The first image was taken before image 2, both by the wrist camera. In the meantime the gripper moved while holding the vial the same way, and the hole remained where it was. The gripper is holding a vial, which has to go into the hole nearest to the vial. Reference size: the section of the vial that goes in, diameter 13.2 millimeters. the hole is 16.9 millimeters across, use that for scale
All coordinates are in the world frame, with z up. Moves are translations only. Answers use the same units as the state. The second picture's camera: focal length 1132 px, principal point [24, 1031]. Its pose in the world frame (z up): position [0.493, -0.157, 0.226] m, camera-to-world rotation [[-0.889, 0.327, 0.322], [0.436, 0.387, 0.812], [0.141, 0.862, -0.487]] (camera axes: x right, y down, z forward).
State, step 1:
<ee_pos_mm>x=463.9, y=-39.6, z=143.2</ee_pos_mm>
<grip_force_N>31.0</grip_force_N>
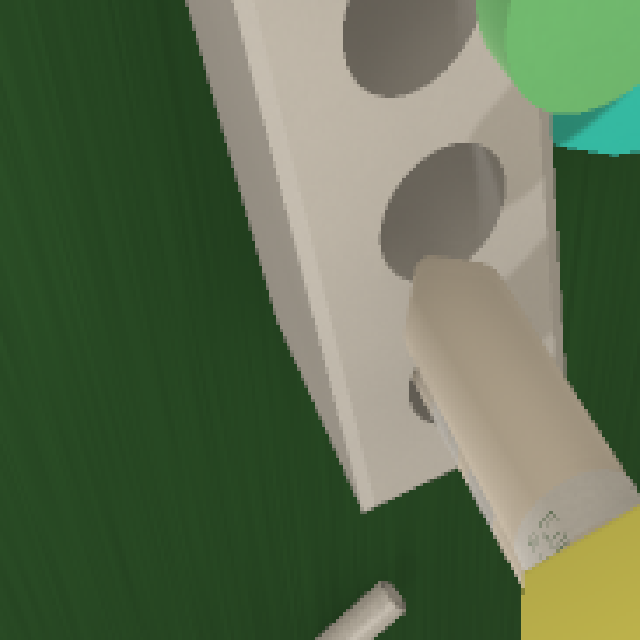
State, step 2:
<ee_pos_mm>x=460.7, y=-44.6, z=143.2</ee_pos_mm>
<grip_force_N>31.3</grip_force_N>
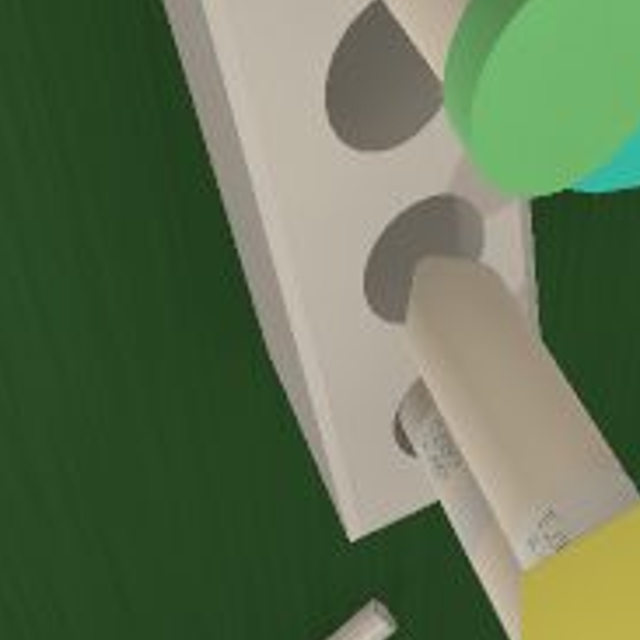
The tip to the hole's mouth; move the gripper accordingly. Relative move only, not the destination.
x=-0.4, y=1.1, z=-3.0
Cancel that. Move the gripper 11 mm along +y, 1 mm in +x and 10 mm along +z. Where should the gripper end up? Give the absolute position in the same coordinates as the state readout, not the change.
x=461.7, y=-33.6, z=153.2
